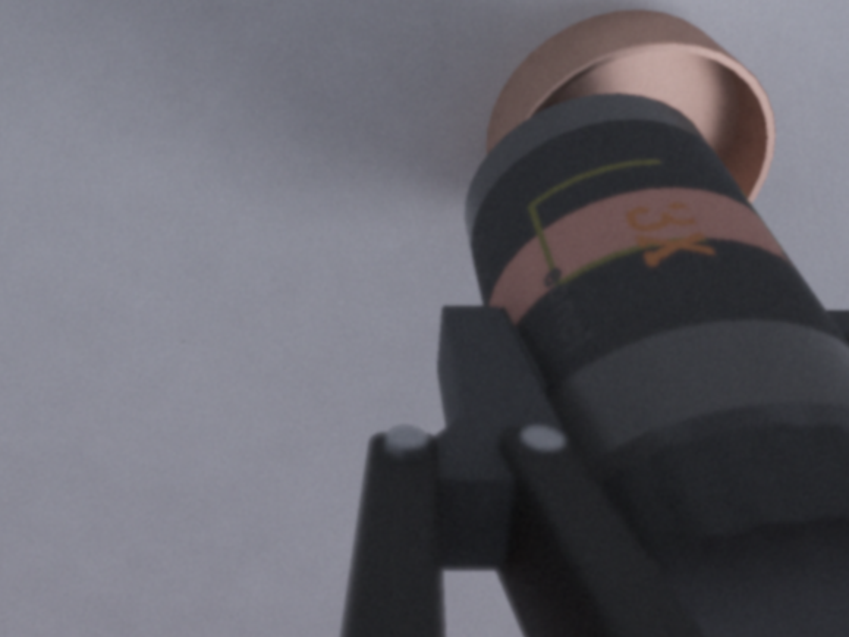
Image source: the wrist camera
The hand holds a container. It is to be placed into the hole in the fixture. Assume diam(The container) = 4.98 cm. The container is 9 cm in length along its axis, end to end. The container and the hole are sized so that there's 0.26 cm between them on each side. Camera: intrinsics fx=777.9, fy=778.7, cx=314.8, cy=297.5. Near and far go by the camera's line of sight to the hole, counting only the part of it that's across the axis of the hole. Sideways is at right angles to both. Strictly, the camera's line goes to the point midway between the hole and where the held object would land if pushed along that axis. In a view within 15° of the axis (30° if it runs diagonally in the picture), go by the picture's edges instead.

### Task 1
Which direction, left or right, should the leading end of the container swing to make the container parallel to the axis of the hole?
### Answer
left

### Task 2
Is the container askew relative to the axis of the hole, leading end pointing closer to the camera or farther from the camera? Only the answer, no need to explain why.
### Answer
closer

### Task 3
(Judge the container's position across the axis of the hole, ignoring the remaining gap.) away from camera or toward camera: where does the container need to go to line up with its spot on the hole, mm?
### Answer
away from camera, 9.1 mm

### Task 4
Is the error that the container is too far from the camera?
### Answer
No
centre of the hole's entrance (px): (635, 174)
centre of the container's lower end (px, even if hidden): (582, 197)
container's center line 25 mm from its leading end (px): (616, 275)
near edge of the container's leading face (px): (532, 119)
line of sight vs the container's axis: 39°
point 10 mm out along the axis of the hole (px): (650, 196)
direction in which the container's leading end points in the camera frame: [0.00, -0.67, 0.74]
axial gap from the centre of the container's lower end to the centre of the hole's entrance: 10.9 mm
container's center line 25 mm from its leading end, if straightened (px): (618, 264)
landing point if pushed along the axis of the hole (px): (569, 172)
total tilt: 6°
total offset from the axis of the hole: 14.6 mm
